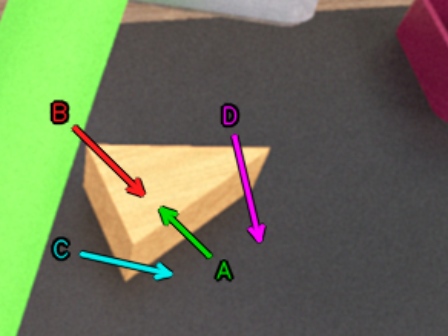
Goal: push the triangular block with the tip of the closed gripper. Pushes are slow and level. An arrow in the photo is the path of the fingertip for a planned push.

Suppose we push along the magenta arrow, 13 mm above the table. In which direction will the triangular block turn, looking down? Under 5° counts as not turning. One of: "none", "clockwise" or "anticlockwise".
clockwise
